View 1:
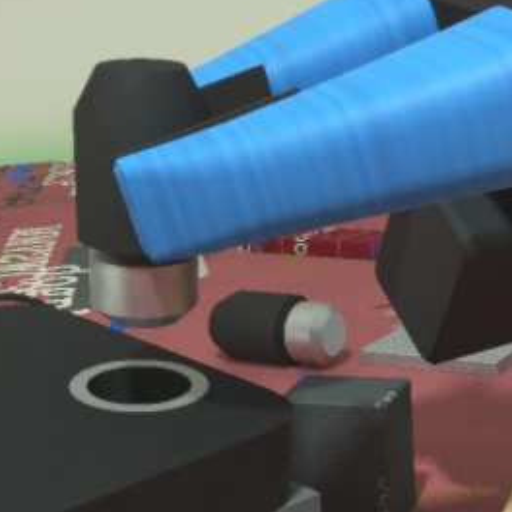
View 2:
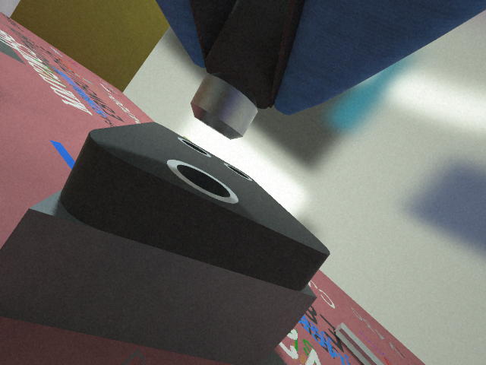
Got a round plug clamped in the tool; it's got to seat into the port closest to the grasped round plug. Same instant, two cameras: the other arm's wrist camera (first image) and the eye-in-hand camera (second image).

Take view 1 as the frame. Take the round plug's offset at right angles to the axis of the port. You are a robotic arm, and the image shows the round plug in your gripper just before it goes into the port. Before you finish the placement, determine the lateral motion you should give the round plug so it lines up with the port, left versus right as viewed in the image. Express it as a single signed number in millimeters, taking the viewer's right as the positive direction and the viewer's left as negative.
-1.1 mm
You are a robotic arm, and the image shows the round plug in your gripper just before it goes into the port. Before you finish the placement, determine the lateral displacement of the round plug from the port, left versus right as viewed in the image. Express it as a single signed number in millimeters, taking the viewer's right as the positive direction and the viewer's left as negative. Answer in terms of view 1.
+1.1 mm
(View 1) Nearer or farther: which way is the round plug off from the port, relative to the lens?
Nearer
